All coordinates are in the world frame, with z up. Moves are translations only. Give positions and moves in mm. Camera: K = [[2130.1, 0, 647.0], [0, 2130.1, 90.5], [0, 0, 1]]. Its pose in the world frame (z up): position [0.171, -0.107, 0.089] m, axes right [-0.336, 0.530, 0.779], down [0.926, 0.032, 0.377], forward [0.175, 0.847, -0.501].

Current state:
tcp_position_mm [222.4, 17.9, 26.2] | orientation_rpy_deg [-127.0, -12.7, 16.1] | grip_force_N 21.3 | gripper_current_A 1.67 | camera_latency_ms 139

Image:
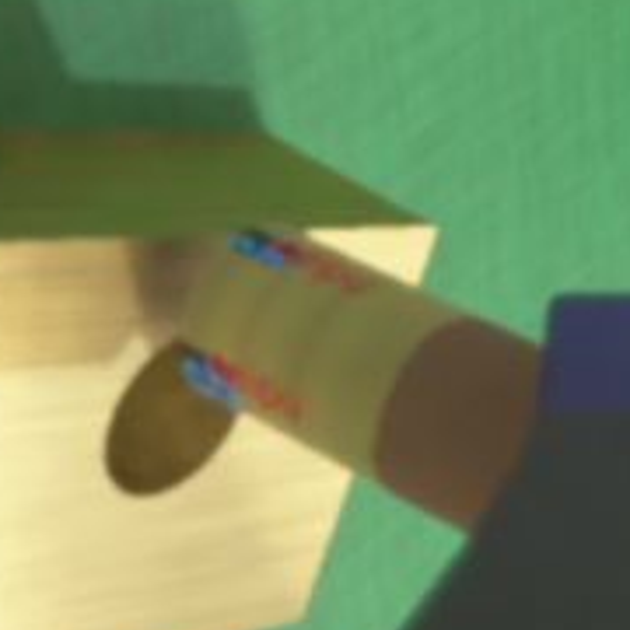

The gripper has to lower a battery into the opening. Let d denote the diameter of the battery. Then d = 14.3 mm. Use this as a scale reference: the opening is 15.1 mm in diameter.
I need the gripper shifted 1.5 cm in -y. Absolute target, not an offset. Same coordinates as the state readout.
[222.4, 2.9, 26.2]

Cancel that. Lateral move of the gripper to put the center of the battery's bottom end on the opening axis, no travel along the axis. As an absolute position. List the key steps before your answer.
Now at [222.4, 17.9, 26.2]
Move by [10.7, 0.2, 0.0]
x: 222.4 + 10.7 = 233.1
y: 17.9 + 0.2 = 18.1
z: 26.2 + 0.0 = 26.2
=> [233.1, 18.1, 26.2]
